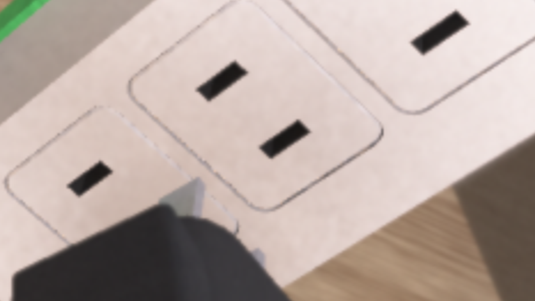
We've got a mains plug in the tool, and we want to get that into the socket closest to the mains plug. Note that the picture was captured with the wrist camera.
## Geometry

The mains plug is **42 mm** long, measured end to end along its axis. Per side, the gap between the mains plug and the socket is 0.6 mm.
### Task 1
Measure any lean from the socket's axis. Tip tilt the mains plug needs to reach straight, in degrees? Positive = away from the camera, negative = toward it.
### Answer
-4°
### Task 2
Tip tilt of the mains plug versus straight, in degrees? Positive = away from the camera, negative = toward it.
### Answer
+4°
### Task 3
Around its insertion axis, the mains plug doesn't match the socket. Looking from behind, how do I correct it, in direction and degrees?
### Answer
Counter-clockwise by 7°
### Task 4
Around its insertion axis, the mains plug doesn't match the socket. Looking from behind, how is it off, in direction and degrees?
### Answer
Clockwise by 7°
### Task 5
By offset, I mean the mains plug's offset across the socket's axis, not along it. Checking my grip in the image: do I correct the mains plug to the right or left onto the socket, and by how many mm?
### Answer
Right, 3.3 mm
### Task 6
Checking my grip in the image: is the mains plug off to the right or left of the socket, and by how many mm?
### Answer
Left, 3.3 mm
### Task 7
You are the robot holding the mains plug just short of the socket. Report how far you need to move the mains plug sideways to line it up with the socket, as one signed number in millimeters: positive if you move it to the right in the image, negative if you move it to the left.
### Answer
+3.3 mm
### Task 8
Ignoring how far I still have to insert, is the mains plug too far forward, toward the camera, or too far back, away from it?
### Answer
It's too far back.
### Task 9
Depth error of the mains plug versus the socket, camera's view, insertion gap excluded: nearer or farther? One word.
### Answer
farther
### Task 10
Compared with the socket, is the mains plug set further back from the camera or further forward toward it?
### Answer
Further back
